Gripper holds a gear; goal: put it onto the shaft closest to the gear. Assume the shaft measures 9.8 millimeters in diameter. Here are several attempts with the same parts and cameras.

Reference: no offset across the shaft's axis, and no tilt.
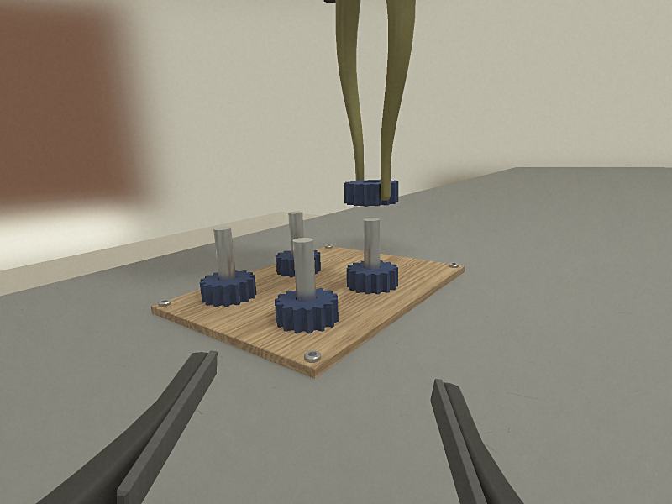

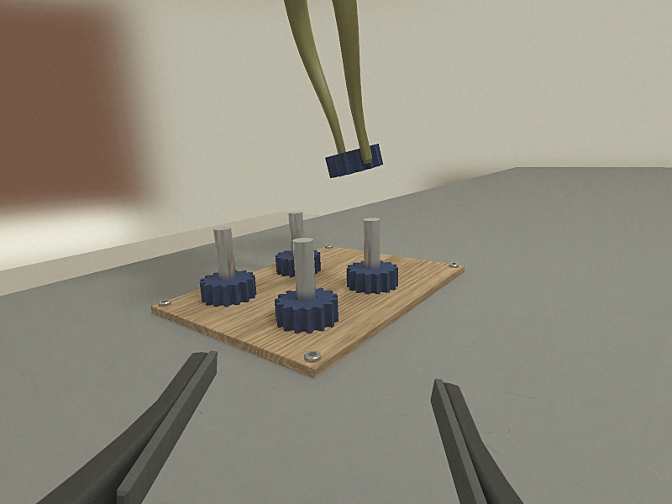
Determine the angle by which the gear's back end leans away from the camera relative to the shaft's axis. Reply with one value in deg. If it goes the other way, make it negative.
1
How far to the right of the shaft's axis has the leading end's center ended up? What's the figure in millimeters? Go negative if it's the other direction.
-8.1
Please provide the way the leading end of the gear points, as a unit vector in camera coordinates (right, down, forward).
[0.25, 0.94, 0.22]
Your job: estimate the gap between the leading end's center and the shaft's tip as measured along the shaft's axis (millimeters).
28.1 mm

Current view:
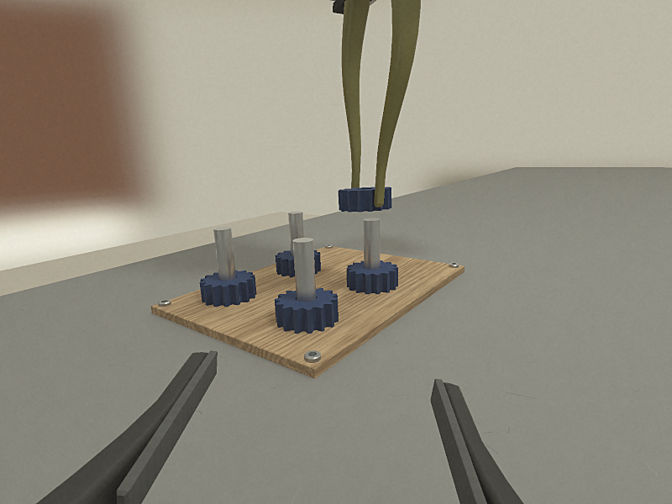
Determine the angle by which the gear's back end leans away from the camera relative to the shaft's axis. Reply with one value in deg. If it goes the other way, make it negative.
2
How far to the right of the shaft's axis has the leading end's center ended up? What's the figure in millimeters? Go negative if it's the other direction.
-3.5
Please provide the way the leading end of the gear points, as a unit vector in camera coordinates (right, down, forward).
[0.06, 0.98, 0.21]
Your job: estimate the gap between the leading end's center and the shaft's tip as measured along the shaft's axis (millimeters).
5.8 mm

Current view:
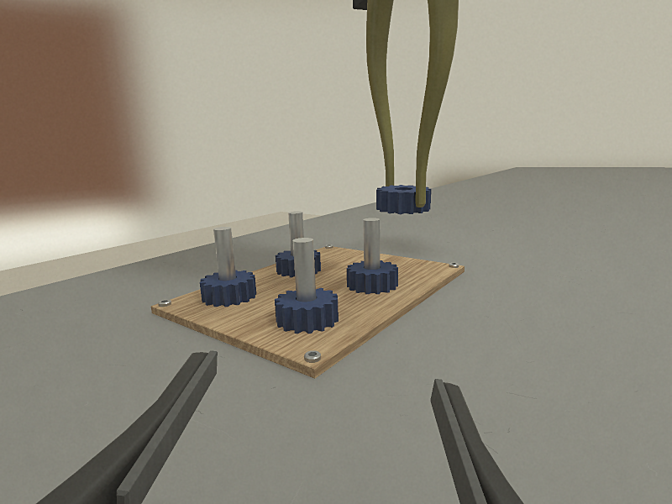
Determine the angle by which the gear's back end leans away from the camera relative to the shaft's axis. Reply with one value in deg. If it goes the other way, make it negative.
-2
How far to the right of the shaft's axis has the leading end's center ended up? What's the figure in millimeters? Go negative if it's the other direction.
18.4
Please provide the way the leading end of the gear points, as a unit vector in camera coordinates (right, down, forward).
[0.02, 0.96, 0.29]
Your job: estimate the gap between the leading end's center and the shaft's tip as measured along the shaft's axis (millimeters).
5.5 mm

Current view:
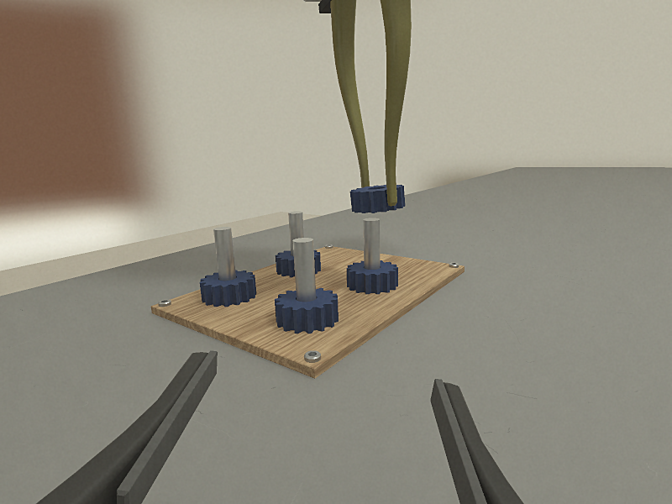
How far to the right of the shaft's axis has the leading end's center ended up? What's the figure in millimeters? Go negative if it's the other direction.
4.1
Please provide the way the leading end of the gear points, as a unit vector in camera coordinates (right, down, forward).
[0.11, 0.96, 0.25]
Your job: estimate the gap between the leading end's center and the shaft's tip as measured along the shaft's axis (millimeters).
6.2 mm

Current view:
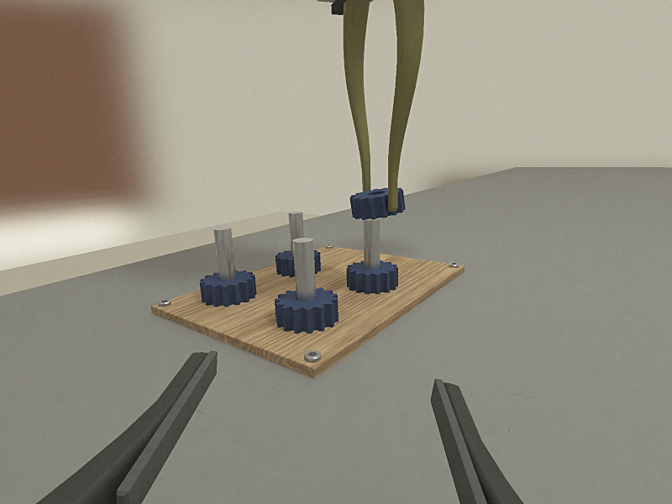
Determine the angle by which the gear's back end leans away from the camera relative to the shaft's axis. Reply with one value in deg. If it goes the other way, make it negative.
-3
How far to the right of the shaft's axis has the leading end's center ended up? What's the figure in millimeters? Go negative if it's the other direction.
4.3
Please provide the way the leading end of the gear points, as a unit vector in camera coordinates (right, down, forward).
[0.16, 0.94, 0.29]
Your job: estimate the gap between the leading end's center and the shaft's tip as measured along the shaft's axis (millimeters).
3.5 mm

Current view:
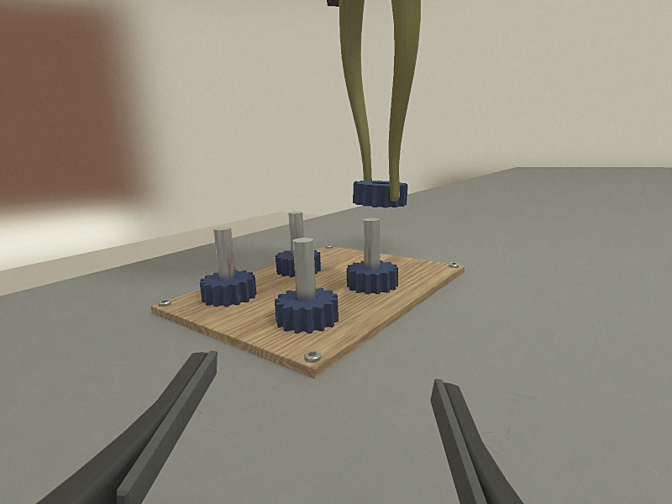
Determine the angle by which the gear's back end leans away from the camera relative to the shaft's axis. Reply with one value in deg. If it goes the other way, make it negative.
0
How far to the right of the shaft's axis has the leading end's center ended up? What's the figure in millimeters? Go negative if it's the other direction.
4.7
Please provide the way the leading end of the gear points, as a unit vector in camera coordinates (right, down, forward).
[-0.03, 0.96, 0.27]
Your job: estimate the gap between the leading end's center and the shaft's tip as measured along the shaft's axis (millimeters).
9.1 mm

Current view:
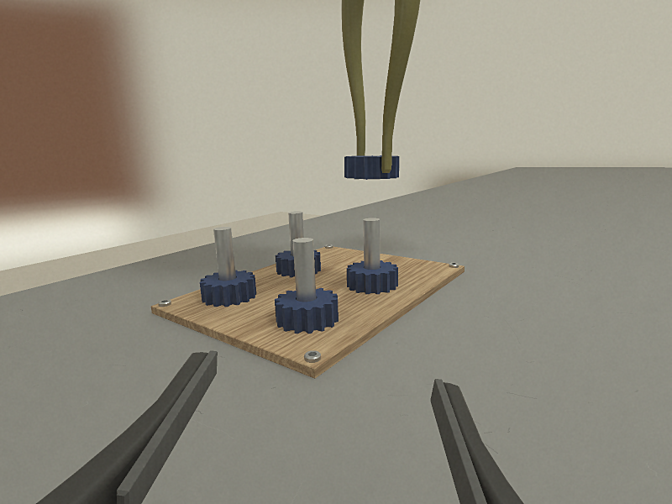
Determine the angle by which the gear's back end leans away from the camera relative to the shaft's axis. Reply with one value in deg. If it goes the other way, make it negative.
0
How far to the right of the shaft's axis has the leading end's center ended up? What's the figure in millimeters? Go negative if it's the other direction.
0.4
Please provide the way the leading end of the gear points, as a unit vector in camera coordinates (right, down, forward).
[0.01, 0.97, 0.25]
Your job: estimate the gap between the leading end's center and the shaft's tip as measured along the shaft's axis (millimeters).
24.3 mm
